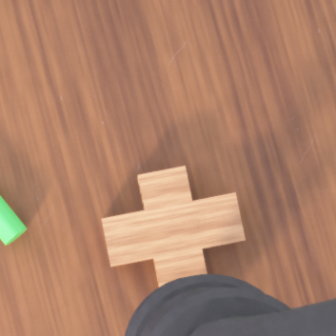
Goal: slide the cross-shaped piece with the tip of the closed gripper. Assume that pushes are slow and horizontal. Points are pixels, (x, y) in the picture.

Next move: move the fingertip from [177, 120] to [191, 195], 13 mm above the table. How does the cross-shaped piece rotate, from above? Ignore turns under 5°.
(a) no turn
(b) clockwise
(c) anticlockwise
b

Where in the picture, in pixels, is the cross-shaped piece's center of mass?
[172, 230]
